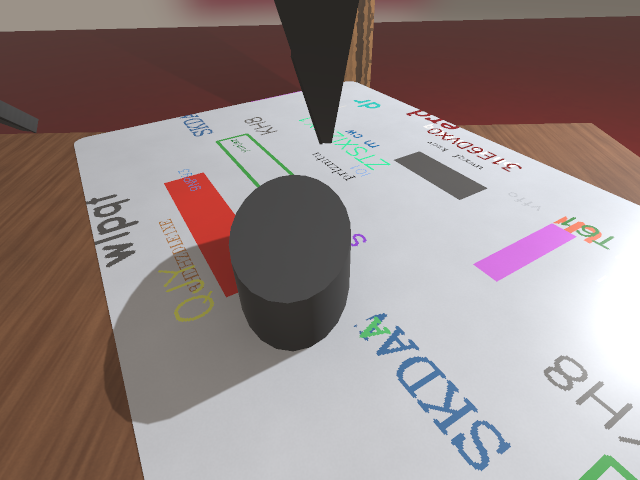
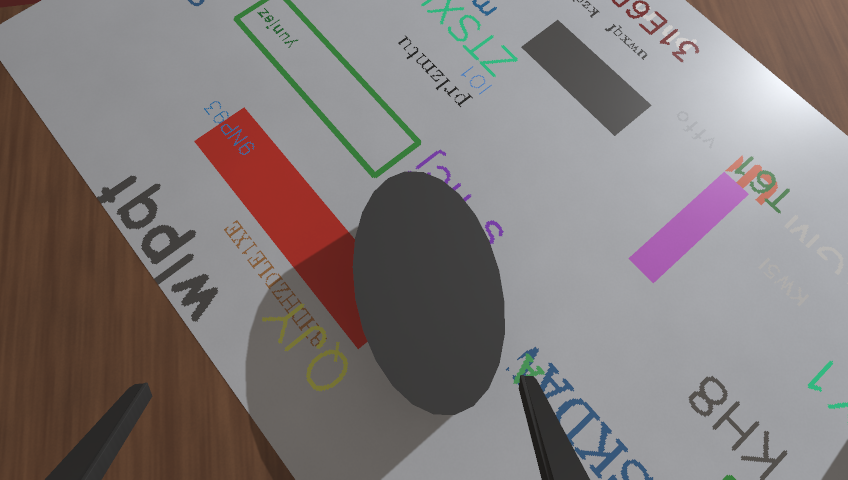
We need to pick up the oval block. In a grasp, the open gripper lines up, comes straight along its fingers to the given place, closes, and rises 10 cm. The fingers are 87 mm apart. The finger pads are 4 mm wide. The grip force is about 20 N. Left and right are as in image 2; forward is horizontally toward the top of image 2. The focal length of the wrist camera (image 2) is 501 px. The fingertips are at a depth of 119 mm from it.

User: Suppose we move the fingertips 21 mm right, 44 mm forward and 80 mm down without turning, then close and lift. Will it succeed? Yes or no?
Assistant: Yes

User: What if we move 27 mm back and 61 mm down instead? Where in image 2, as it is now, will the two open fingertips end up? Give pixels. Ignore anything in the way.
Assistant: (231, 473) and (489, 467)

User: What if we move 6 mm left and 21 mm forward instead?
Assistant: (139, 299) and (490, 293)

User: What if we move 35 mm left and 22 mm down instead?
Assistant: (67, 389) and (380, 382)

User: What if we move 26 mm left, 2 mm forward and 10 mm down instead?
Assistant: (70, 382) and (411, 375)
